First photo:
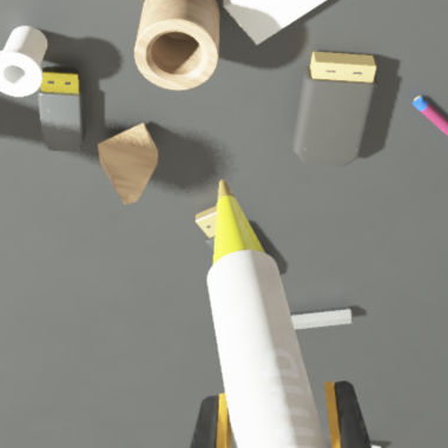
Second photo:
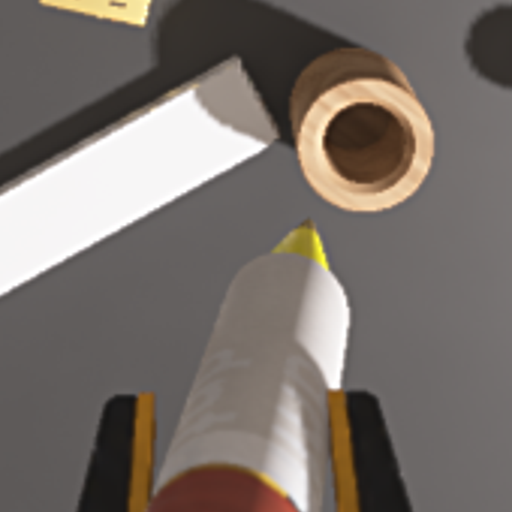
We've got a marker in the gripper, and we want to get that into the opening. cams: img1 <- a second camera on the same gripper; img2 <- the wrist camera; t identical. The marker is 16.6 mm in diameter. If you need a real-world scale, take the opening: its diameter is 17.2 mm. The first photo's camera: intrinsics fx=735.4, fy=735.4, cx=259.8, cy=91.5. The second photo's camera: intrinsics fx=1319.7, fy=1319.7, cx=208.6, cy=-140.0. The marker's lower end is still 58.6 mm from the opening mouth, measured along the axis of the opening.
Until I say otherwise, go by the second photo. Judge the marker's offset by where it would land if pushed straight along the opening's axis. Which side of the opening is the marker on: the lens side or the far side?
the lens side
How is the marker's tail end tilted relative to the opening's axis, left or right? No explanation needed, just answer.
Left
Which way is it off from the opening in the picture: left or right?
Left
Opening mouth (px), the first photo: (176, 56)
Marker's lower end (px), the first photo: (222, 182)
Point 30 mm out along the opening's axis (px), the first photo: (170, 110)
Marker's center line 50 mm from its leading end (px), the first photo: (255, 333)
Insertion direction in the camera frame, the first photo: [-0.03, -0.58, 0.82]
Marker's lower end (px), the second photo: (308, 223)
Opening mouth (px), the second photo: (364, 145)
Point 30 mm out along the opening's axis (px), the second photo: (382, 195)
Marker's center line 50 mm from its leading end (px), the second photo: (271, 368)
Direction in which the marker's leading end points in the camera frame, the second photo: [0.16, -0.08, 0.98]
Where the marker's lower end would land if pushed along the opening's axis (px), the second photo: (290, 120)
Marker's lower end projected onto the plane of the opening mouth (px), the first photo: (224, 64)
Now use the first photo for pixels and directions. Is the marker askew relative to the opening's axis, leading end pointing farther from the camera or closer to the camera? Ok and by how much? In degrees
Farther, 2°
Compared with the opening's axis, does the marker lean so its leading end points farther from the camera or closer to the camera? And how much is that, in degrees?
Farther, 2°
